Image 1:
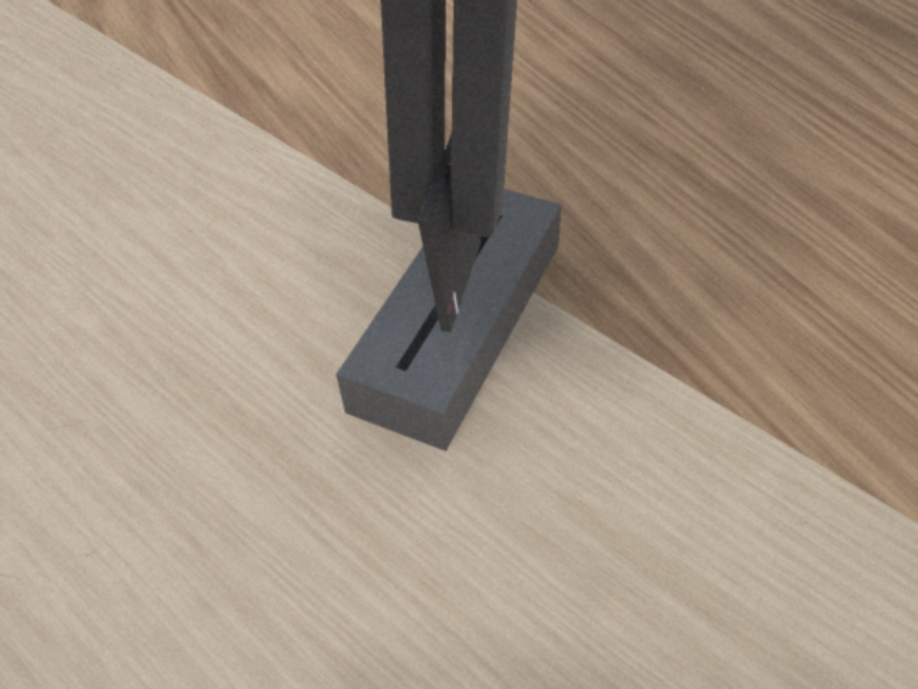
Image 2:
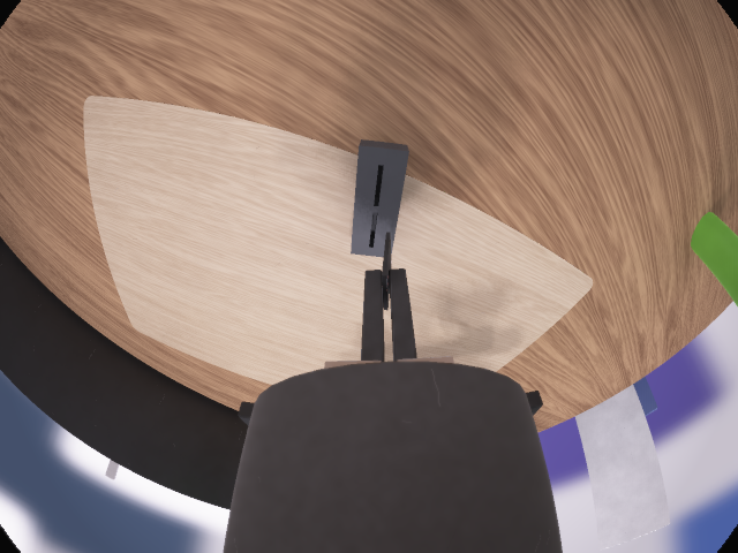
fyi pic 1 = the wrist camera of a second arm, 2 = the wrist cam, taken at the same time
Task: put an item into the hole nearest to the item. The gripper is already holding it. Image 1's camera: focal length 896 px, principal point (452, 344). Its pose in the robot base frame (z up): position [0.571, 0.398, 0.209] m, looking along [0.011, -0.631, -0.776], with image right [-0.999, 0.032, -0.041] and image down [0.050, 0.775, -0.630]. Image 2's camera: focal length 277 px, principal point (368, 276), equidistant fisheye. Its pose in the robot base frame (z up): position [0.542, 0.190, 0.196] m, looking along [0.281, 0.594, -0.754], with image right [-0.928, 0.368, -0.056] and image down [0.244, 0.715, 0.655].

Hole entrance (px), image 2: (373, 230)
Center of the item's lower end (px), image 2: (389, 249)
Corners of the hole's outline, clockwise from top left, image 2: (373, 212), (377, 212), (373, 247), (368, 247)
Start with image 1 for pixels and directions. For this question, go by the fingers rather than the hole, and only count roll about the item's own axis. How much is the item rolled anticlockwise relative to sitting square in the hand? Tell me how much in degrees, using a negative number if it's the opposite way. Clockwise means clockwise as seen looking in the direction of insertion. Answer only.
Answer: 0
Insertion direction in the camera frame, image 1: [0.04, 0.63, 0.78]
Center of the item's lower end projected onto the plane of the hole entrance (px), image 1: (464, 342)
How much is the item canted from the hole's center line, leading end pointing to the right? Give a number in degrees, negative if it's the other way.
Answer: +5
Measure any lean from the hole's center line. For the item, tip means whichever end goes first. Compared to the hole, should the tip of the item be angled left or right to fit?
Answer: Left.
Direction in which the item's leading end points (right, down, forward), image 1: [0.12, 0.58, 0.80]
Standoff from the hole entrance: 18.2 mm
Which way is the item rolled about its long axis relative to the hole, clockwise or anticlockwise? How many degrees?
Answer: 10° anticlockwise
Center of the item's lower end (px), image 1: (461, 286)
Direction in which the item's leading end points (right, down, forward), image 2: [0.11, -0.71, 0.70]
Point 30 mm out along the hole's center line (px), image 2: (370, 261)
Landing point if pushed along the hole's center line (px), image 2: (389, 232)
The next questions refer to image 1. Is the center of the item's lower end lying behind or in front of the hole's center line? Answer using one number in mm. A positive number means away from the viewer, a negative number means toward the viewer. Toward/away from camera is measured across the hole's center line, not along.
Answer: -4.4
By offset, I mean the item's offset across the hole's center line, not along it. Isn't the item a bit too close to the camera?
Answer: Yes
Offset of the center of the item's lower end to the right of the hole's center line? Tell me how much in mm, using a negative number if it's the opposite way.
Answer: +8.4
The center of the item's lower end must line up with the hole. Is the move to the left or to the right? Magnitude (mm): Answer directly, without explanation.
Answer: 8.4 mm left
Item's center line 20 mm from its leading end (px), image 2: (386, 275)
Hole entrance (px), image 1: (425, 329)
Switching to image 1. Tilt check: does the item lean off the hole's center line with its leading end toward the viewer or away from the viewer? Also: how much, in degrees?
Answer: 3° away
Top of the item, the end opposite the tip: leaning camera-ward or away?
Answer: Camera-ward
